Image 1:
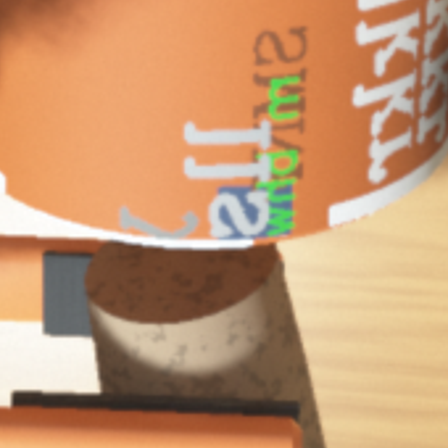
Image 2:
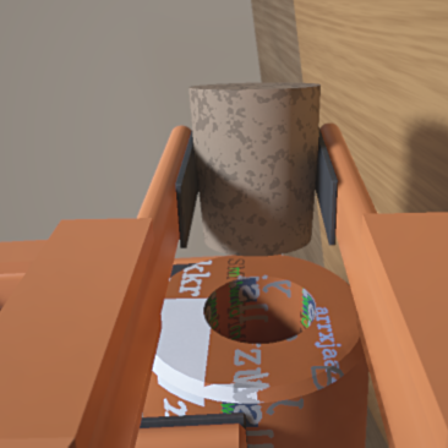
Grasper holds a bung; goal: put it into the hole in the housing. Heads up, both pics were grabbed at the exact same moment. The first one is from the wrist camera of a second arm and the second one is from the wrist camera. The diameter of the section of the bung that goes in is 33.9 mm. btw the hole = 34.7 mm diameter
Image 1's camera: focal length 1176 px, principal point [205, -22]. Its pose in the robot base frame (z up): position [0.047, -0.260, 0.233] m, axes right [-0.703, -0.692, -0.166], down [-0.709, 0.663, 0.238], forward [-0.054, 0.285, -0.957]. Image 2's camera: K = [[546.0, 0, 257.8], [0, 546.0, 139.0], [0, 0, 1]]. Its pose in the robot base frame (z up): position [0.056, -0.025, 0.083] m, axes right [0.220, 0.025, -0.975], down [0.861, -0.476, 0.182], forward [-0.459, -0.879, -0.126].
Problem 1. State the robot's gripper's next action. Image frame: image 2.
Tilt the bung's back end 9.3° closer to the camera, pivoting on its leading end. Shift the bung 4 mm farther from the camera. Then push it straight in.
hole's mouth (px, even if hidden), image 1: [208, 111]
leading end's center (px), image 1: [180, 262]
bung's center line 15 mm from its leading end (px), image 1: [196, 340]
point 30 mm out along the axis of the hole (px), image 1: [208, 282]
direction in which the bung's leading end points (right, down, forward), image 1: [-0.16, -0.92, -0.35]
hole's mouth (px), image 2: [259, 306]
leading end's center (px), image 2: [257, 237]
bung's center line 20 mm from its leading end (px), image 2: [256, 168]
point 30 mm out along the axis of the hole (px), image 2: [258, 218]
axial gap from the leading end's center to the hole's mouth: 26 mm
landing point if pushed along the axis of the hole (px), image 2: [259, 315]
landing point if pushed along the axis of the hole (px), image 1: [179, 112]
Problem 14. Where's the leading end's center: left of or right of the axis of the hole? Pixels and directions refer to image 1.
left
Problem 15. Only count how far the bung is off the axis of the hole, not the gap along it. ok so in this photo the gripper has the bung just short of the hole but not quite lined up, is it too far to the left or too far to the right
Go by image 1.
too far to the left
